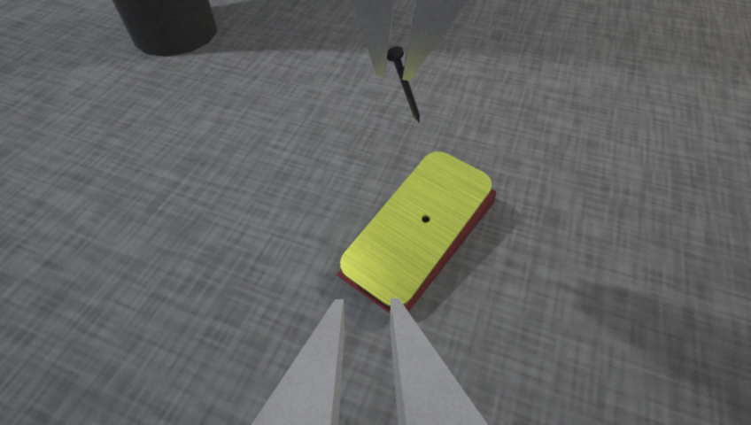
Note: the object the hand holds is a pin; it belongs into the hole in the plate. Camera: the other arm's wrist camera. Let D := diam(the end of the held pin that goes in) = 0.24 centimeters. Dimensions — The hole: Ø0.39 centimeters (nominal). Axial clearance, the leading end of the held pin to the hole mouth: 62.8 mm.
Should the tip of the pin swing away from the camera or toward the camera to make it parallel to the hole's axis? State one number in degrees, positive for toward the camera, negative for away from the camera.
-1

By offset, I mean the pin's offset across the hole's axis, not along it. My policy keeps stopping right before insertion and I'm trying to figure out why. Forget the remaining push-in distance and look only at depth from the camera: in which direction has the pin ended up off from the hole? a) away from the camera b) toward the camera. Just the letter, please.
a

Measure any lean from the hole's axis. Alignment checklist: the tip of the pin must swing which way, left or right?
left

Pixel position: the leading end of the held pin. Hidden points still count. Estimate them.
[419, 122]

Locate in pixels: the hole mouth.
[425, 218]

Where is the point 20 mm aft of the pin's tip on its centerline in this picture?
[404, 80]

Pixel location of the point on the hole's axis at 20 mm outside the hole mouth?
[425, 195]

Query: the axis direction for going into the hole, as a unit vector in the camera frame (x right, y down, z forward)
[0.11, 0.50, 0.86]

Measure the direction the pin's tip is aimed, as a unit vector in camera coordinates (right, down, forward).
[0.31, 0.49, 0.81]

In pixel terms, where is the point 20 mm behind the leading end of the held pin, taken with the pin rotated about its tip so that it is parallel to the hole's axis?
[417, 78]

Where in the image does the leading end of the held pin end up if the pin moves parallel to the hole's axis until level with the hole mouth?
[421, 212]
